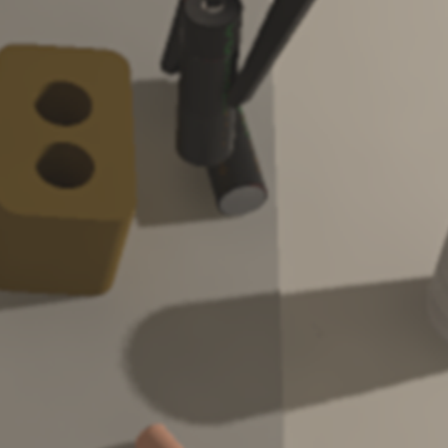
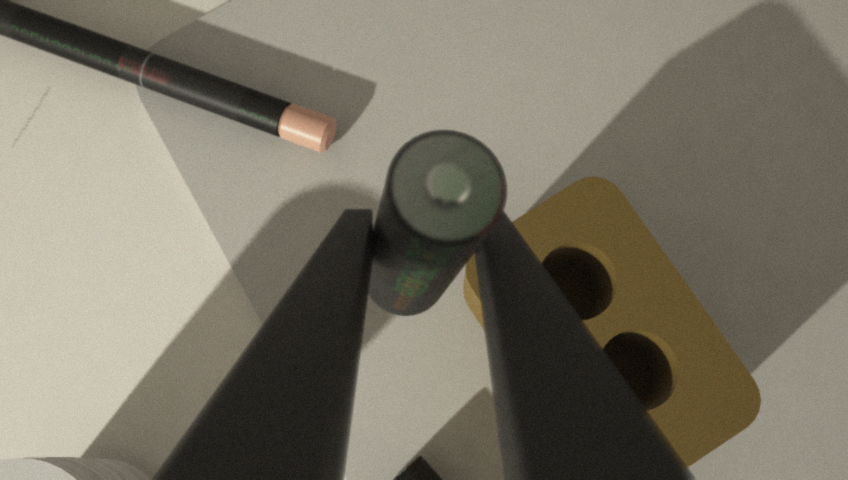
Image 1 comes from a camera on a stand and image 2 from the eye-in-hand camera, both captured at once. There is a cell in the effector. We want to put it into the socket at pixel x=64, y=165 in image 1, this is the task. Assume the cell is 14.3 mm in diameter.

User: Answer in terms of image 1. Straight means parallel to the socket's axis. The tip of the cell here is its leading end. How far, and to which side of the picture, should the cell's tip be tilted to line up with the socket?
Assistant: 9.3° to the left

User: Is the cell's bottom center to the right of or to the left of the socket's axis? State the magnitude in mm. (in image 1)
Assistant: 32.9 mm right

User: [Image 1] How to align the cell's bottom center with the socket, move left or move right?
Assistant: left

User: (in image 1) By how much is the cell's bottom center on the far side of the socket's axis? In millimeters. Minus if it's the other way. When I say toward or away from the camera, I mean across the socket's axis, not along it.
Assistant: -7.7

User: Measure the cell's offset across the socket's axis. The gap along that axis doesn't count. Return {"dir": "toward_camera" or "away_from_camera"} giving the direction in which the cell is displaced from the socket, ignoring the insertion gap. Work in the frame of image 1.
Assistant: {"dir": "toward_camera"}
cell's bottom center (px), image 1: (203, 146)
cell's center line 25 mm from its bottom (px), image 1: (208, 78)
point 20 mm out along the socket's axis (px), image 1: (76, 116)
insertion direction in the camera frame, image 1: [-0.04, 0.52, 0.85]
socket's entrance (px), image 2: (577, 281)
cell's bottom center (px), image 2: (404, 275)
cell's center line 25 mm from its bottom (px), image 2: (422, 239)
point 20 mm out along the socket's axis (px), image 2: (592, 265)
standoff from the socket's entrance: 30.0 mm
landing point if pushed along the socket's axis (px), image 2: (412, 296)
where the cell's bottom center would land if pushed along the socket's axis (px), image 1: (180, 219)
